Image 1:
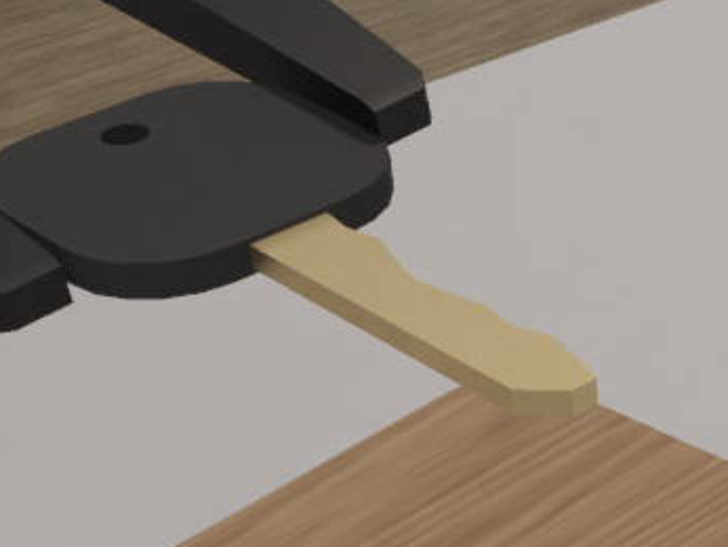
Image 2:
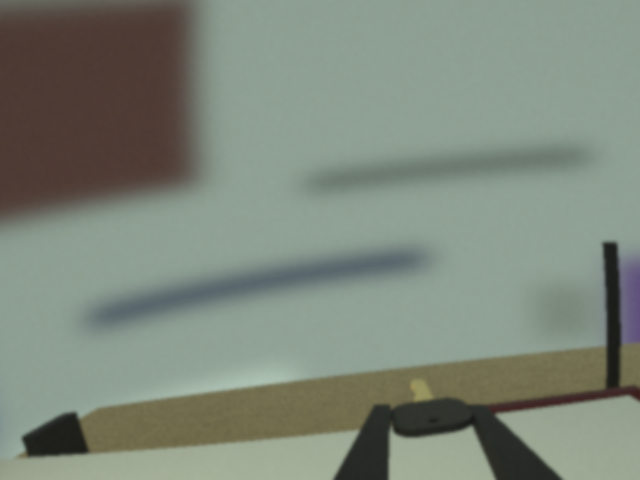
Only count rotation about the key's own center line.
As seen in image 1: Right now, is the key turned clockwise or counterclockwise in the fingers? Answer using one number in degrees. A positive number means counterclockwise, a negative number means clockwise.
-7

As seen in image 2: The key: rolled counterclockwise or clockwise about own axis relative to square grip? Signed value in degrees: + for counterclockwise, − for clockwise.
7

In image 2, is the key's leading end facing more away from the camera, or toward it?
away

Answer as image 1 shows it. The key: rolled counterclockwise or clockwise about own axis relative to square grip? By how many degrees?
clockwise, 7°

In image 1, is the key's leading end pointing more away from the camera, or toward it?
toward
